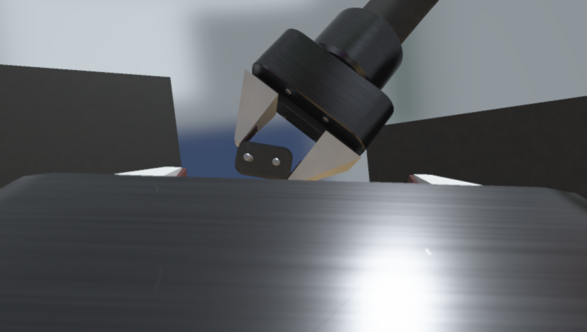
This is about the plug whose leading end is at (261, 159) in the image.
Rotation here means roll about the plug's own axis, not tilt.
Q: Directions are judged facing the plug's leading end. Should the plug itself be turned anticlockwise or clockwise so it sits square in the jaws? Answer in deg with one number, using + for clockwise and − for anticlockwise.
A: 29
